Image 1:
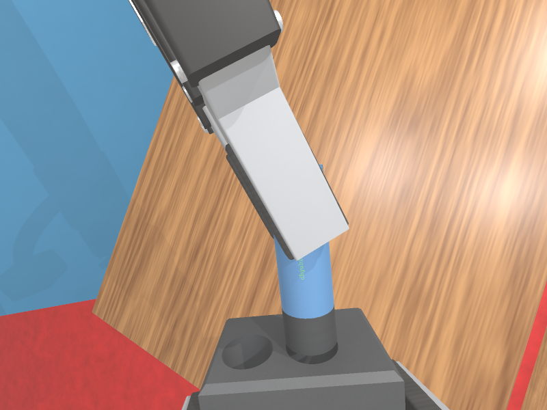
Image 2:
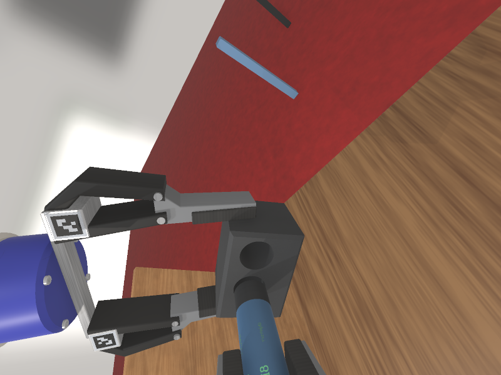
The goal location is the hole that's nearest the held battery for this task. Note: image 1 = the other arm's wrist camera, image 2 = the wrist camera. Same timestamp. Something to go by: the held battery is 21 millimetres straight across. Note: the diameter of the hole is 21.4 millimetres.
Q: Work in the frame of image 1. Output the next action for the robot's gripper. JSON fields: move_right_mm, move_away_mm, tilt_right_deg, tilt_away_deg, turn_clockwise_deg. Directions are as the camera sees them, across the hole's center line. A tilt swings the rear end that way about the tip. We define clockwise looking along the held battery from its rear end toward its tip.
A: {"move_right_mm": 0.0, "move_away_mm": 0.0, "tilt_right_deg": 0, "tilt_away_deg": 0, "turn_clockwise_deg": 0}
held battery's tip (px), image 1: (310, 338)
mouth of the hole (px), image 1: (311, 345)
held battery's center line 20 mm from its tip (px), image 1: (306, 292)
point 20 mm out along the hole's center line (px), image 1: (307, 299)
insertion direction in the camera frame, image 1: [0.11, 0.99, 0.13]
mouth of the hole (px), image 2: (249, 288)
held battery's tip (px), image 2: (250, 292)
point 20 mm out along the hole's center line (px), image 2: (254, 315)
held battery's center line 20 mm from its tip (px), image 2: (255, 319)
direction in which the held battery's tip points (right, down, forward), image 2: [-0.14, -0.39, 0.91]
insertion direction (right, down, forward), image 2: [-0.14, -0.40, 0.91]
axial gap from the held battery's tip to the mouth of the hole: 2.9 mm
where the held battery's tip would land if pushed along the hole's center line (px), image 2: (249, 288)
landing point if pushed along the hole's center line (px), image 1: (311, 345)
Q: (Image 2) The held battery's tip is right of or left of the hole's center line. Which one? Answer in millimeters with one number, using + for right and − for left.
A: 0.0
